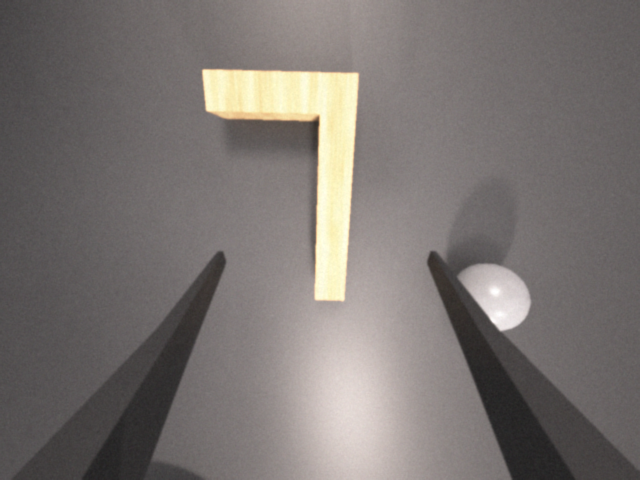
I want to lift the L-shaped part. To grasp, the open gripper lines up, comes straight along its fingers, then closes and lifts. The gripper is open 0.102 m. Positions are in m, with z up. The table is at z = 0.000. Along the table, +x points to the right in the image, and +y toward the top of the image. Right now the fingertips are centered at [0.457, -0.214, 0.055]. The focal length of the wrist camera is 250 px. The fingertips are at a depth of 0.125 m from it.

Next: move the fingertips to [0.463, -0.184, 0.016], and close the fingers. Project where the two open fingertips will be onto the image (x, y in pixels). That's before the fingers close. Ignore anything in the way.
[253, 188] and [420, 186]

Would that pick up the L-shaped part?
Yes.

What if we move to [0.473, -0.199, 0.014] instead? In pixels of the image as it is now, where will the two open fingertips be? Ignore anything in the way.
[271, 212] and [431, 211]

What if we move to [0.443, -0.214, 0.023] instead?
[222, 237] and [385, 237]

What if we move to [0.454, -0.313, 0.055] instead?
[239, 403] and [403, 405]

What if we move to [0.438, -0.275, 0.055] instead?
[205, 354] and [381, 355]

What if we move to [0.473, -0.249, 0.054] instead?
[262, 316] and [449, 316]

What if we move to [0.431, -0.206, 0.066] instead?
[157, 250] and [381, 249]
